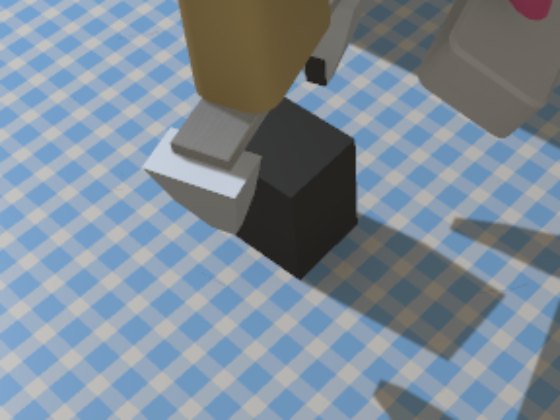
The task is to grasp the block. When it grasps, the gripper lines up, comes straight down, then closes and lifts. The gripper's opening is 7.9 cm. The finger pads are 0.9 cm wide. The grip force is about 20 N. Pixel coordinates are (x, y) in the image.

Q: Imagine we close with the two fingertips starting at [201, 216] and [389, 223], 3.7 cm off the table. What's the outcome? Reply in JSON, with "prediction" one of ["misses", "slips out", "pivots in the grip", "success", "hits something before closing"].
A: {"prediction": "slips out"}
